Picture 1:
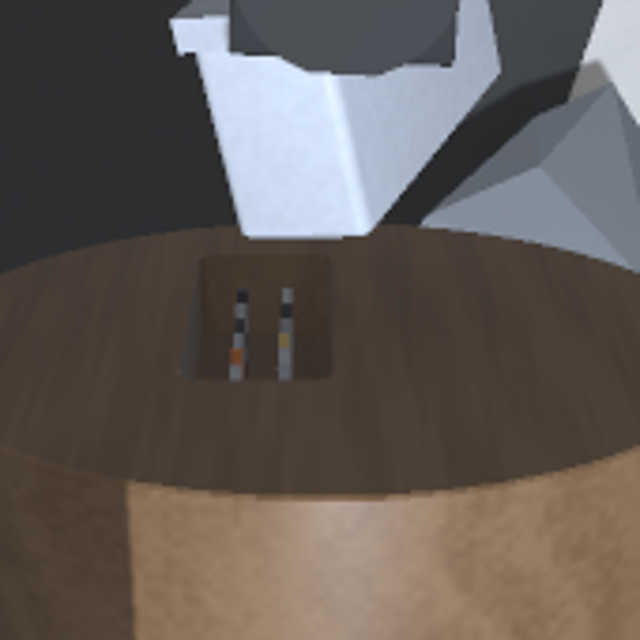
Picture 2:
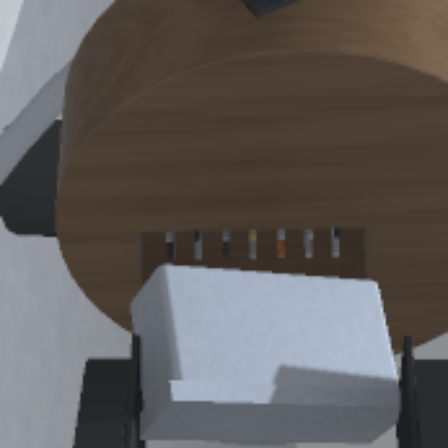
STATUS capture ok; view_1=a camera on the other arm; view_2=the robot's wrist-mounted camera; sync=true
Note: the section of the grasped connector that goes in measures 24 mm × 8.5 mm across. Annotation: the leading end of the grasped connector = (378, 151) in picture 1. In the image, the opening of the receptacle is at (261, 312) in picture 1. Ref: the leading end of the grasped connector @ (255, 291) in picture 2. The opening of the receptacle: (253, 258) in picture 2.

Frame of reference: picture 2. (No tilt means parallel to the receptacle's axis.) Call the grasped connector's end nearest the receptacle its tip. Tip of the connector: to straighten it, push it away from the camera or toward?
Away
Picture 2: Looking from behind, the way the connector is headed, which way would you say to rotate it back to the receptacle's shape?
Counterclockwise.
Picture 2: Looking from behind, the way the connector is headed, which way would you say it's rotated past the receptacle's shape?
Clockwise.
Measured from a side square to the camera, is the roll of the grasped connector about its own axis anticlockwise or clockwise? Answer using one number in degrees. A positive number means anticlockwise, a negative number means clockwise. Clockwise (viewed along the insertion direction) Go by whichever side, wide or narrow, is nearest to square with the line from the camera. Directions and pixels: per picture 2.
-29
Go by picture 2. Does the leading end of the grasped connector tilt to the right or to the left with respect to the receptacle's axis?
left
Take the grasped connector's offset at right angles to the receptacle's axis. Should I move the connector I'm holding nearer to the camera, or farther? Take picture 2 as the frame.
I should move it farther.
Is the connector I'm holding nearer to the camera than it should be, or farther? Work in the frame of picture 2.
It's nearer than it should be.
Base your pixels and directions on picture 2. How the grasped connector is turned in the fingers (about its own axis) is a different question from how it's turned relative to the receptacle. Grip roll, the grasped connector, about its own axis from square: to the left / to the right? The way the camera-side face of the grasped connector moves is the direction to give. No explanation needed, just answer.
right
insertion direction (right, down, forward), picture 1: [0.00, 0.92, 0.39]
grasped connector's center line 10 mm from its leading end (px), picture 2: (271, 384)
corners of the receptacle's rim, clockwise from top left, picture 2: (135, 232), (371, 227), (366, 282), (141, 287)
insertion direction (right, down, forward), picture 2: [-0.03, -0.81, 0.58]
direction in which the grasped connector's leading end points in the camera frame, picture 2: [-0.16, -0.91, 0.39]
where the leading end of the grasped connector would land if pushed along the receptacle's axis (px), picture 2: (252, 211)
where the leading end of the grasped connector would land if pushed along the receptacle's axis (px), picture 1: (377, 311)
